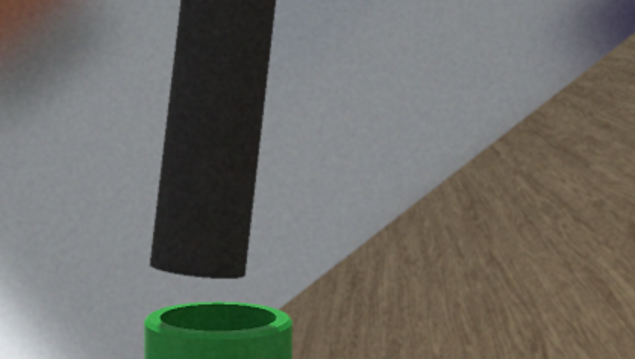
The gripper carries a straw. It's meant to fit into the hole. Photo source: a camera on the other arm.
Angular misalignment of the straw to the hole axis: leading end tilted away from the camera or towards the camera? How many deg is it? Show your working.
Leading end at [197, 269]
20 mm back along its center line: [219, 77]
If it were straight, that would be at [197, 75]
The difference has a component of 0.4 px away from the camera
At about 1.21 px/mm, that's 0.4 / 1.21 = 0.3 mm
Its tail end leans asin(0.3 / 20) = 1° that way, so its leading end points towards the camera
So: Towards, 1°
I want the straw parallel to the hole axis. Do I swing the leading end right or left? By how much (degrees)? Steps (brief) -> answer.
Leading end at [197, 269]
20 mm back along its center line: [219, 77]
If it were straight, that would be at [197, 75]
The difference has a component of 22.0 px right
At about 9.67 px/mm, that's 22.0 / 9.67 = 2.3 mm
Its tail end leans asin(2.3 / 20) = 7° that way, so its leading end points left
So: Right, 7°
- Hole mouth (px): [218, 316]
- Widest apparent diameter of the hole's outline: 117 px
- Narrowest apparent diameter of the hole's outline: 27 px
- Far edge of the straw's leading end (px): [198, 263]
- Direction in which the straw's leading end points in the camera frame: [-0.11, 0.99, -0.04]
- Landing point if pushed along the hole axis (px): [197, 318]
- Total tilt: 7°
